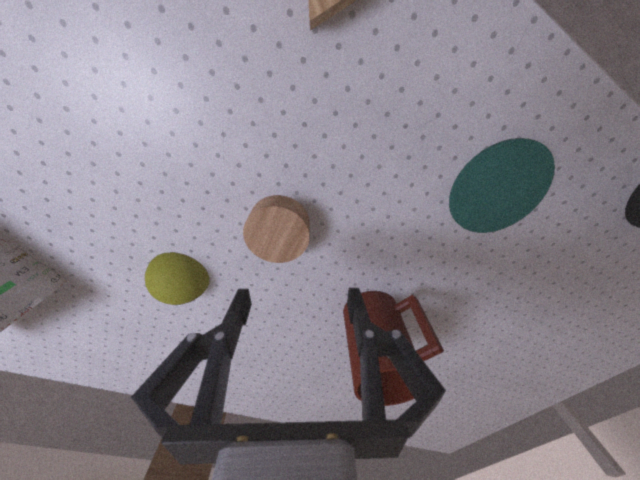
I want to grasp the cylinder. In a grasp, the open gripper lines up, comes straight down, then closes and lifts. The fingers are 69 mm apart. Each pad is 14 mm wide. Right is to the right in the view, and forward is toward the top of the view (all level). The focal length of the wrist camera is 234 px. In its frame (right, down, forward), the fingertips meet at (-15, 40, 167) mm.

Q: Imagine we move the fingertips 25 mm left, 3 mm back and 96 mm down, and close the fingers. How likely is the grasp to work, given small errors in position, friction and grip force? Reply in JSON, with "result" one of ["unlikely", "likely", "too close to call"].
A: {"result": "likely"}
